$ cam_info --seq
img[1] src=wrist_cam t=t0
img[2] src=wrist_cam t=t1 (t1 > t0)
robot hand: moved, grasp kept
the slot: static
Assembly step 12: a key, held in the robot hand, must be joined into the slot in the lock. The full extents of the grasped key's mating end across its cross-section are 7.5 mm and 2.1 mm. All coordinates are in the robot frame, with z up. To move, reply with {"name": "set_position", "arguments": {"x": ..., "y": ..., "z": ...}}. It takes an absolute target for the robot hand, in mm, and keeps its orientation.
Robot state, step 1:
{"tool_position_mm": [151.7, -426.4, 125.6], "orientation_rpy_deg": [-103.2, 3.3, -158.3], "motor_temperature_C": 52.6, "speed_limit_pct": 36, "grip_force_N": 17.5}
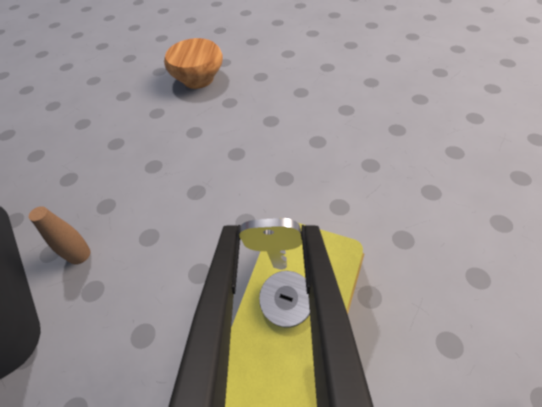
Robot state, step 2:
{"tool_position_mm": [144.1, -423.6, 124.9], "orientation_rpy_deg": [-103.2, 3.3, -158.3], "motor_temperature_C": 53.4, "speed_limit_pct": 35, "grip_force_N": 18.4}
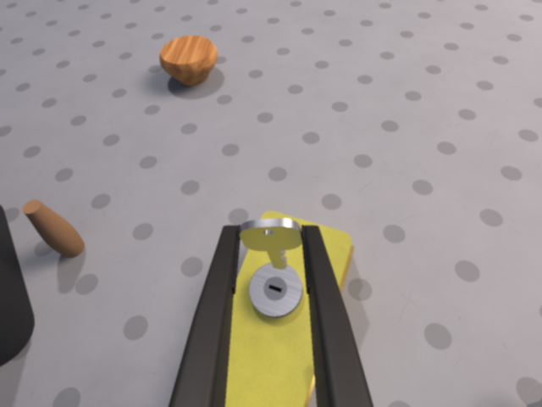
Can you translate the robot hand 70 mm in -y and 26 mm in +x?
{"name": "set_position", "arguments": {"x": 170.1, "y": -493.6, "z": 124.9}}
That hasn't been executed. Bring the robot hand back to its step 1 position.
{"name": "set_position", "arguments": {"x": 151.7, "y": -426.4, "z": 125.6}}
